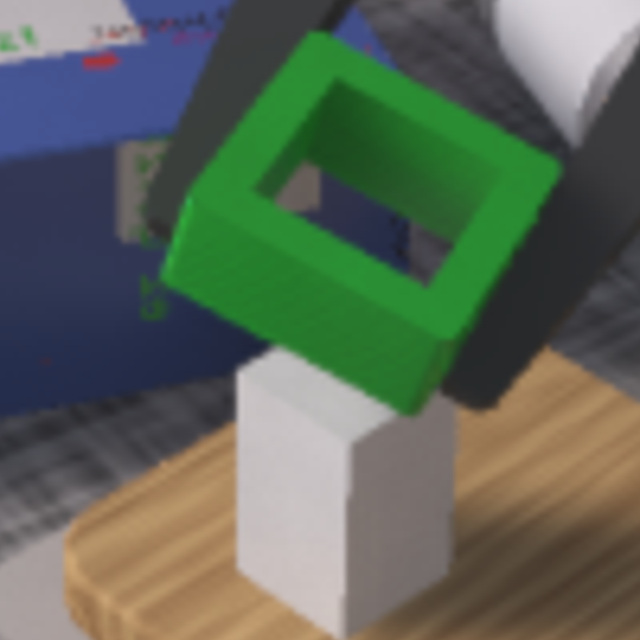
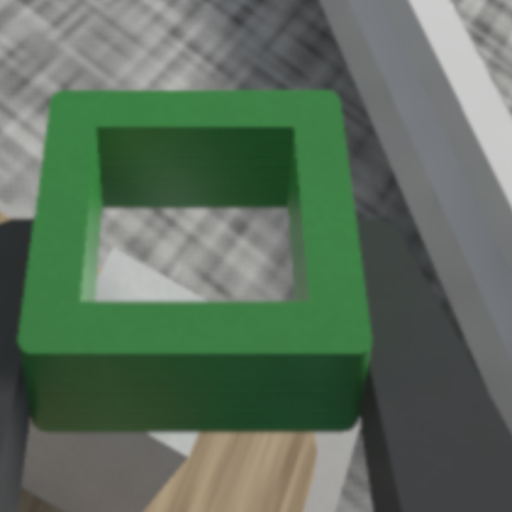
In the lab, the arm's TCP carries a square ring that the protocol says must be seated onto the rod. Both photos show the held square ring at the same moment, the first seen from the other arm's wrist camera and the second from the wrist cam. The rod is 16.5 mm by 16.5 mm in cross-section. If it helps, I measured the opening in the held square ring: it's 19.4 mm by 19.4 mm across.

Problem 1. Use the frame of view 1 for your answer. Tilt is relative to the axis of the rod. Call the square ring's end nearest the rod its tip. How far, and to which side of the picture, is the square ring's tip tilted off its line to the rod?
14.0° to the left
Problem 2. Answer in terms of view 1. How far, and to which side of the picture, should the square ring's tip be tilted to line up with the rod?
14.0° to the right
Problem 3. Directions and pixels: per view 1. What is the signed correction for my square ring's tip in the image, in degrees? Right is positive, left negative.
14.0°
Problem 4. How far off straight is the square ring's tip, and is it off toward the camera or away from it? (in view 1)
12.9°, away from the camera
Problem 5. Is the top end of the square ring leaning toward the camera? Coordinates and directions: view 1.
Yes
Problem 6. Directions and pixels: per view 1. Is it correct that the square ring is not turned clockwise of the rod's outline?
Yes
